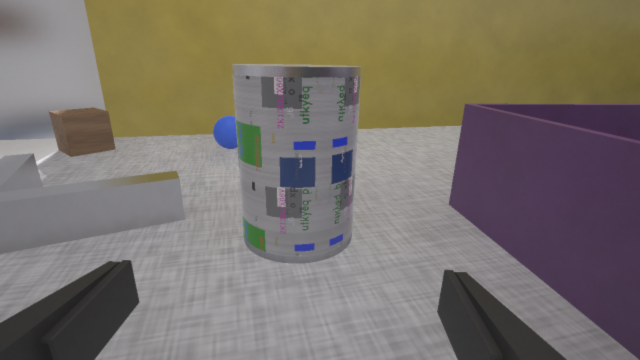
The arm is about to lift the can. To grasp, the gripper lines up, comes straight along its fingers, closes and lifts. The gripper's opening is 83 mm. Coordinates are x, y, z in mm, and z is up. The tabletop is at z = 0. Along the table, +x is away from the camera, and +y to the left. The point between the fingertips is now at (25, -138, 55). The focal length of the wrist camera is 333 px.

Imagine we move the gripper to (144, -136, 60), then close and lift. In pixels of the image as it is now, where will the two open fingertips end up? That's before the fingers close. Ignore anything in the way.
(233, 151) and (370, 155)

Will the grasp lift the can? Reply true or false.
true

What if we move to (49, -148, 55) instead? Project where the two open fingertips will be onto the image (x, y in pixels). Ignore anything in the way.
(200, 239) and (444, 246)

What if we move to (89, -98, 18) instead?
(134, 261) and (303, 266)

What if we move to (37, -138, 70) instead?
(149, 213) and (433, 220)

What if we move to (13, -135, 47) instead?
(102, 335) and (436, 346)

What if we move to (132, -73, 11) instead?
(132, 231) and (265, 235)

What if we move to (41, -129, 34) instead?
(145, 303) and (388, 311)

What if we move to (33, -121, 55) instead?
(93, 263) and (373, 271)
